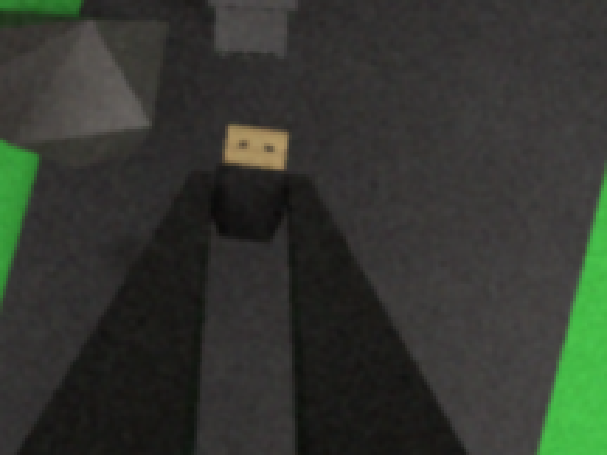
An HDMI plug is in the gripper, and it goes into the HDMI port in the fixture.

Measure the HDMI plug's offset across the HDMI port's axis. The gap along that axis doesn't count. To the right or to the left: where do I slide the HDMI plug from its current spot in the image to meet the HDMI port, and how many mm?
To the left, 3 mm

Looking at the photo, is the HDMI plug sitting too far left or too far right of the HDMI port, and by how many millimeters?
Too far right, 3 mm

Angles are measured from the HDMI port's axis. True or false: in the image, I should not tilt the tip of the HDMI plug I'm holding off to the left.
False

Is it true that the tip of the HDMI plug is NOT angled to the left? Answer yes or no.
yes
